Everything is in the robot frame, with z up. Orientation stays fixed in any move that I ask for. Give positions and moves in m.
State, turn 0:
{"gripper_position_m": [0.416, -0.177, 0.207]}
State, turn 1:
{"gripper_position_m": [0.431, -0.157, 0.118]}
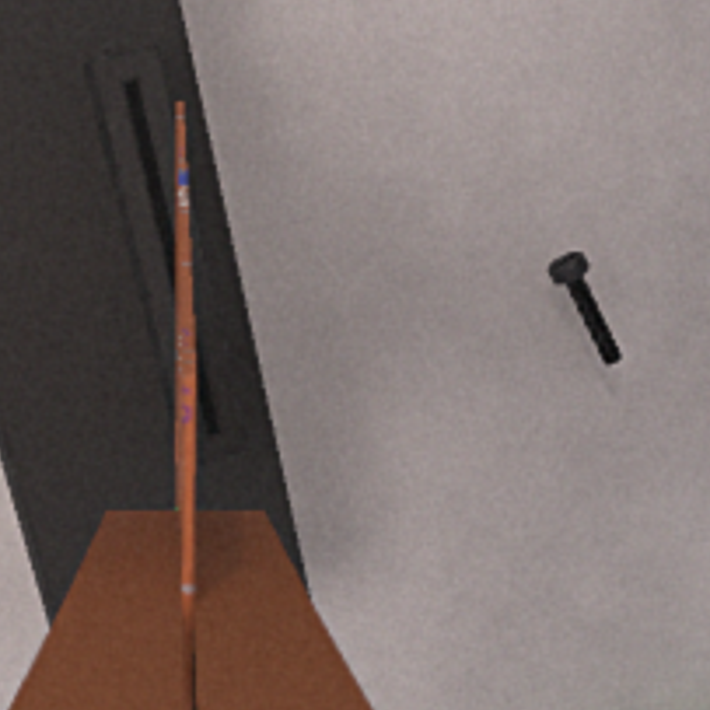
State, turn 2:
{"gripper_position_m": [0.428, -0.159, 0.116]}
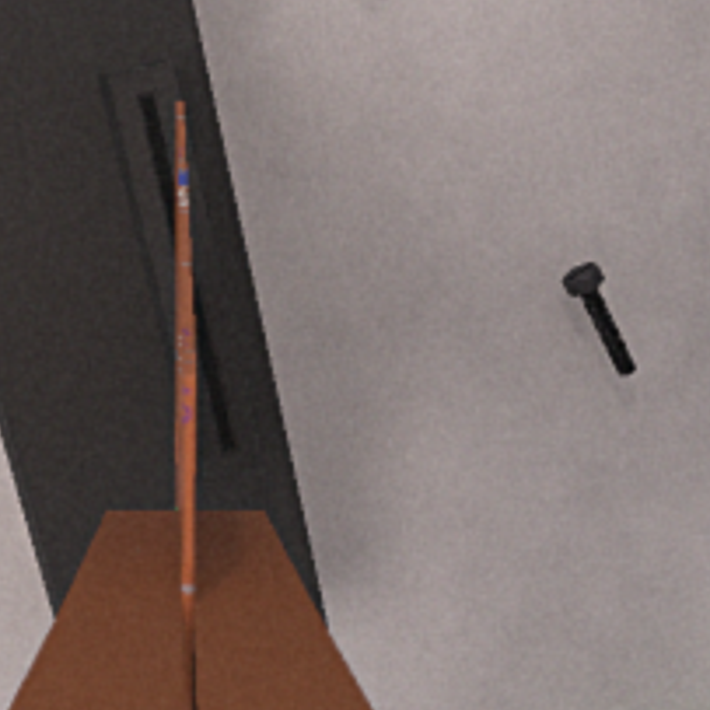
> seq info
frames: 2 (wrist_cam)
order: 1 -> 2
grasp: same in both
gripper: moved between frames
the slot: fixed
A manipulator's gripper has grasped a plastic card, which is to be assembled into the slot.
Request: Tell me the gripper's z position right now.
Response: 0.116 m
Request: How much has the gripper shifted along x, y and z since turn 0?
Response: [0.012, 0.018, -0.091]
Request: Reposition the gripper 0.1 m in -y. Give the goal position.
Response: [0.428, -0.259, 0.116]
